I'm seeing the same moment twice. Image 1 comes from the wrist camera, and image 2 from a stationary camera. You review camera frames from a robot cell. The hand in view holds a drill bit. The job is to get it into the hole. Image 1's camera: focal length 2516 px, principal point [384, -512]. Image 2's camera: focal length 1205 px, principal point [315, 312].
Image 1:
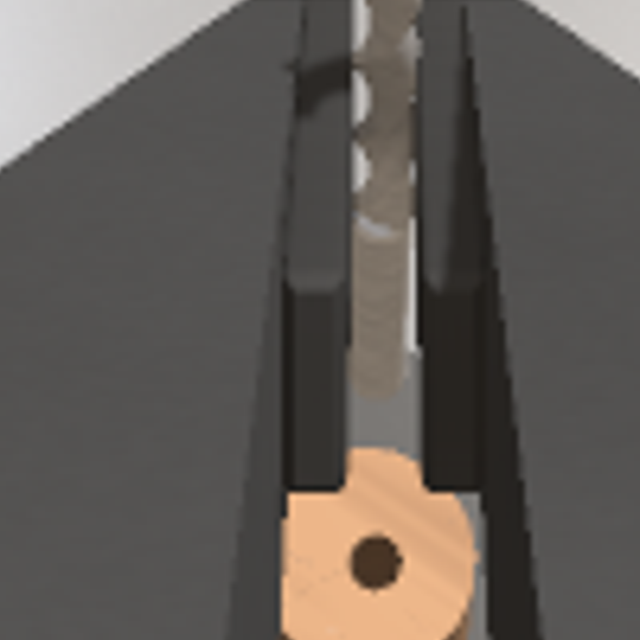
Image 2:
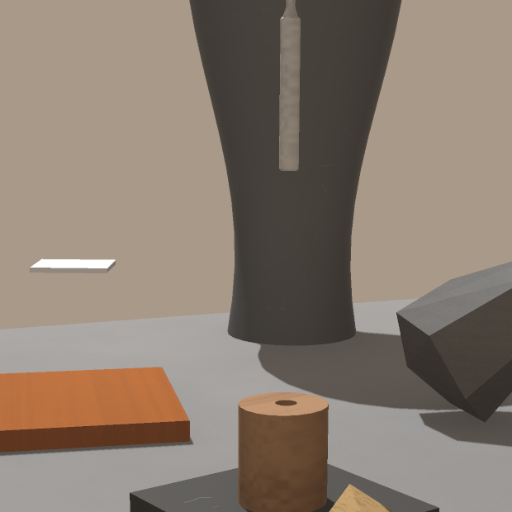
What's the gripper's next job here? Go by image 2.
It's lined up and straight, so guide it straight in.

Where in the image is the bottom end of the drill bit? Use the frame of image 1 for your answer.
[377, 375]

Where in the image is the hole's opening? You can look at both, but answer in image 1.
[375, 562]

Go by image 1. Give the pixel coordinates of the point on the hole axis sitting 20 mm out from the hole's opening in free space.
[374, 479]

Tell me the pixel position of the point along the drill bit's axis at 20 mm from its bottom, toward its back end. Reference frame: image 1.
[380, 249]

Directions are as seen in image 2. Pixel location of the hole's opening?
[286, 402]

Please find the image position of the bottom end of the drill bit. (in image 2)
[288, 170]

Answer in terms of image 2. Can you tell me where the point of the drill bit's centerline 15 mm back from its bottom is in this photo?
[289, 80]

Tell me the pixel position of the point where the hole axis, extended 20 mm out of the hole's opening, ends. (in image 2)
[287, 290]

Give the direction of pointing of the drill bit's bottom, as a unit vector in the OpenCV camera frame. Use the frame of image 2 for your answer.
[-0.02, 0.98, 0.18]

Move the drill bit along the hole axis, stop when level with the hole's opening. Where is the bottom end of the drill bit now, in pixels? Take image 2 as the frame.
[286, 402]

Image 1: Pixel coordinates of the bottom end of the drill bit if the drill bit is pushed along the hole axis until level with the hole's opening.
[378, 562]
